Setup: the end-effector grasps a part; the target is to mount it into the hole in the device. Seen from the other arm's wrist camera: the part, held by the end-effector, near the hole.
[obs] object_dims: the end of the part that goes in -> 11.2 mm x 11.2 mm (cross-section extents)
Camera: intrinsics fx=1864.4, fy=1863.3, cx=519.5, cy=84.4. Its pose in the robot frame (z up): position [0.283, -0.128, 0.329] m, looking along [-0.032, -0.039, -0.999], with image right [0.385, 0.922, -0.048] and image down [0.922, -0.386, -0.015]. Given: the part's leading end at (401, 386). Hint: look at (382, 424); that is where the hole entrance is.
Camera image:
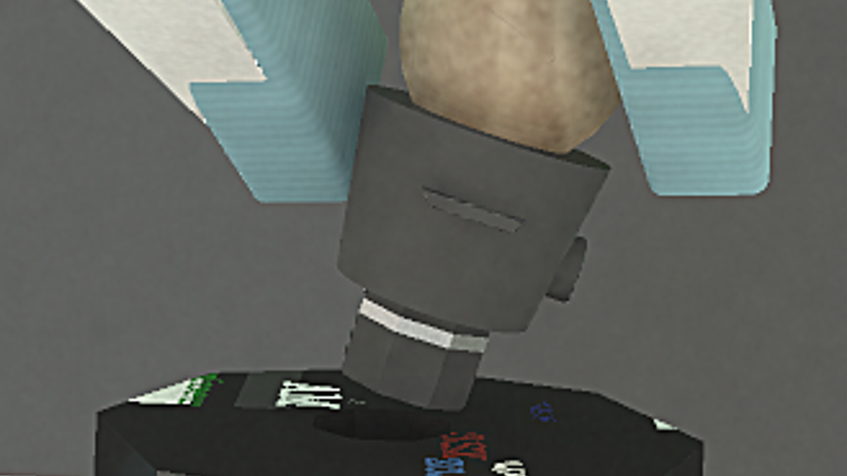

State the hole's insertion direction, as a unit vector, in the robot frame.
[0.89, -0.44, -0.06]
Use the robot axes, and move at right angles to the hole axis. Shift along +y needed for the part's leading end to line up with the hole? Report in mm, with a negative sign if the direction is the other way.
-1.3
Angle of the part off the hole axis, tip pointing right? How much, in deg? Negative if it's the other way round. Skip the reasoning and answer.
-15
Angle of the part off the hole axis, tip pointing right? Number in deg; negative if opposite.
-15
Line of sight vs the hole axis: 77 degrees
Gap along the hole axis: 3.3 mm
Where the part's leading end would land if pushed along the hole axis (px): (399, 423)
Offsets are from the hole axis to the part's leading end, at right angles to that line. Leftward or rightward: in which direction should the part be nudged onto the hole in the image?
Leftward
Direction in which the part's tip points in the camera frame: [-0.32, 0.95, 0.04]
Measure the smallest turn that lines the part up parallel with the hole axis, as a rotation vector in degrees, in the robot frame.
[1, 0, 15]
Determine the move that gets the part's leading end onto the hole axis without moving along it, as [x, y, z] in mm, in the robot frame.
[-0.6, -1.3, 0.9]
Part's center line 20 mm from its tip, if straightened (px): (415, 159)
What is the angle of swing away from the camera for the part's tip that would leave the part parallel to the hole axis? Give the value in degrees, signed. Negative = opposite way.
-1
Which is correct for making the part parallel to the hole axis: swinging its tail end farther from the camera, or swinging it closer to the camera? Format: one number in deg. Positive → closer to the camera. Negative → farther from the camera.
-1
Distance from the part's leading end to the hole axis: 1.7 mm
